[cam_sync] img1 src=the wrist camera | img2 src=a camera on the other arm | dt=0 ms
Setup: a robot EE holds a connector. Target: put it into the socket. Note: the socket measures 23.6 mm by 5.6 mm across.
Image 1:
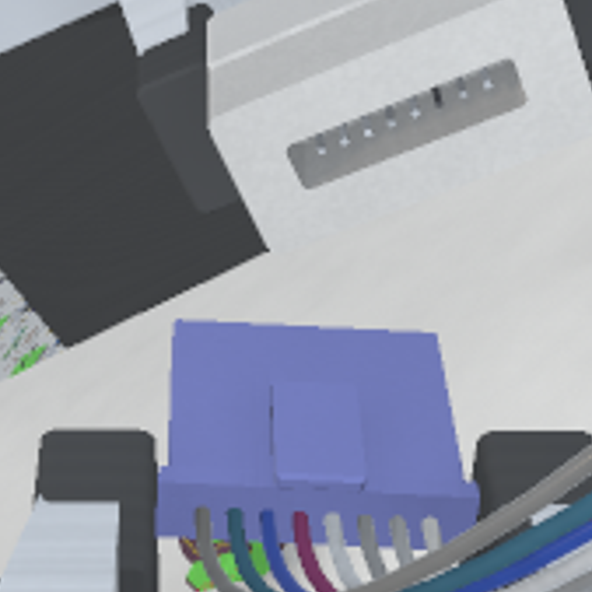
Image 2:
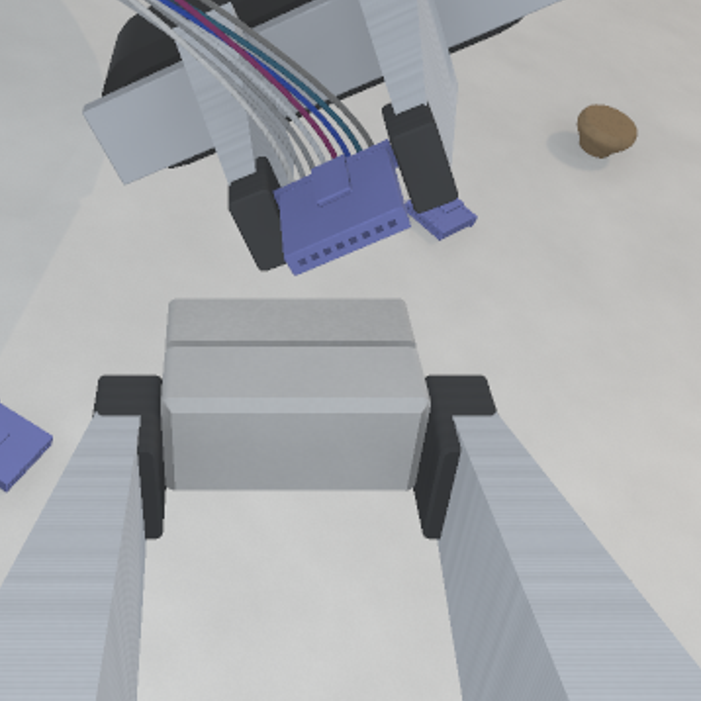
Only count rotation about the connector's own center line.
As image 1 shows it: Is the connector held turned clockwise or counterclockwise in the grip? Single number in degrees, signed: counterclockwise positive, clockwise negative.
-3
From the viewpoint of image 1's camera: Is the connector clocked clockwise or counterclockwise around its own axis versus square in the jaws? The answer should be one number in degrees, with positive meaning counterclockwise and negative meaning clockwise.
-3
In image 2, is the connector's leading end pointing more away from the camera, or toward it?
toward
